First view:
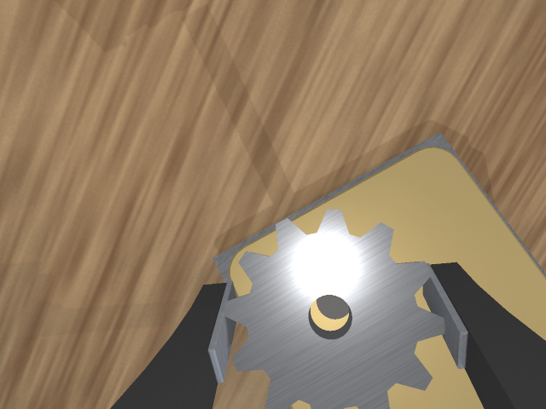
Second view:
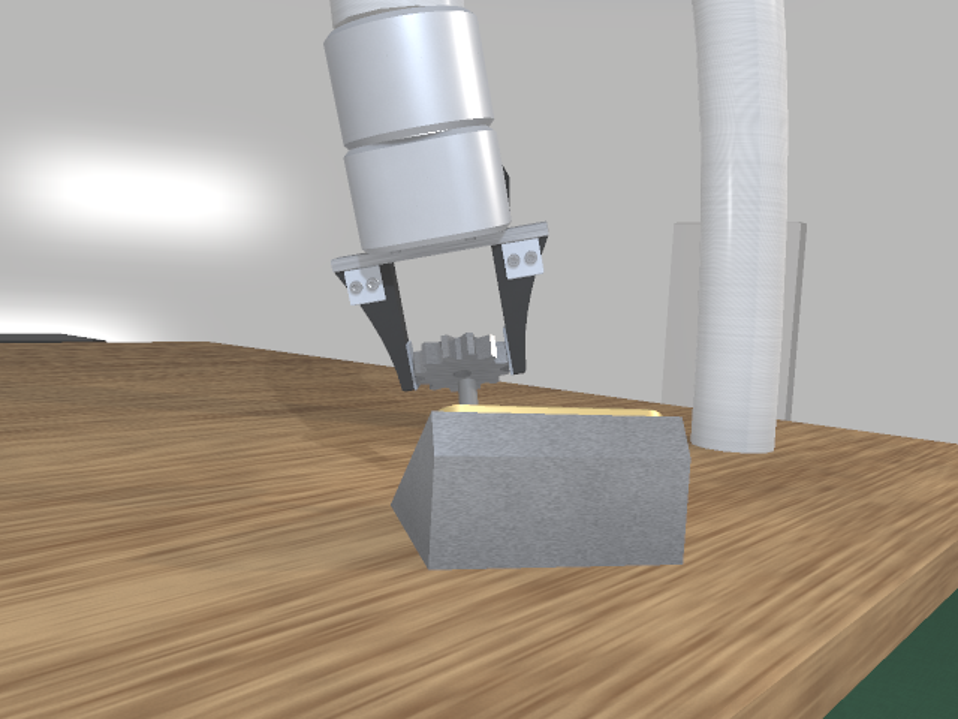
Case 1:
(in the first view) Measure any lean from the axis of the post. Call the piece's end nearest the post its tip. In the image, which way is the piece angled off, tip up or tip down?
Tip up
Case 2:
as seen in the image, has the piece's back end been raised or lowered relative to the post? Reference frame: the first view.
it's been lowered.
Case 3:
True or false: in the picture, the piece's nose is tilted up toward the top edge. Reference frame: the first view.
True
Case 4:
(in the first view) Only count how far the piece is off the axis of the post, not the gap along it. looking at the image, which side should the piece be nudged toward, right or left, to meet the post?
right
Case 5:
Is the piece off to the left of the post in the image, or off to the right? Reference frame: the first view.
It's off to the left.
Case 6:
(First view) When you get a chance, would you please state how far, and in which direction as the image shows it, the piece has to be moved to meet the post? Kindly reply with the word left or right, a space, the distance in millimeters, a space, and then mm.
right 1.3 mm
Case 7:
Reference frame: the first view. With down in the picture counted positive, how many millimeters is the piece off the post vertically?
2.4 mm
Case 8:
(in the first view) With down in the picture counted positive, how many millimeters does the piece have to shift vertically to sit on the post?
-2.4 mm
